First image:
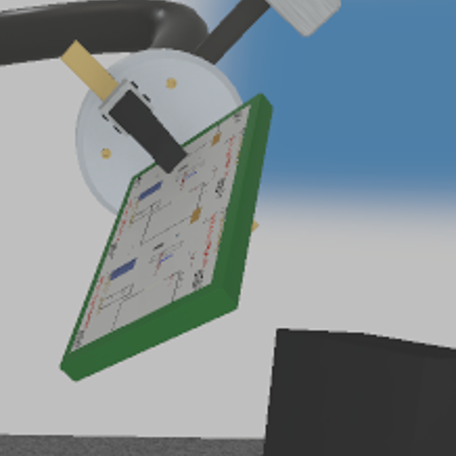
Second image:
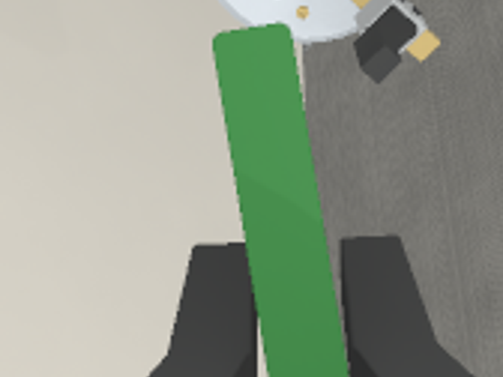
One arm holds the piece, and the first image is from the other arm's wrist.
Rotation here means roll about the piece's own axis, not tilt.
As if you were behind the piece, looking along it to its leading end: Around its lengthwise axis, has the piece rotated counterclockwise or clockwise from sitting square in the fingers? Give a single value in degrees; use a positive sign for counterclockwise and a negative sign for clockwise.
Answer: 6

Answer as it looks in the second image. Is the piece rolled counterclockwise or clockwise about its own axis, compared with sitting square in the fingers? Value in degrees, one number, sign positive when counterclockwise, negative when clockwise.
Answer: 6
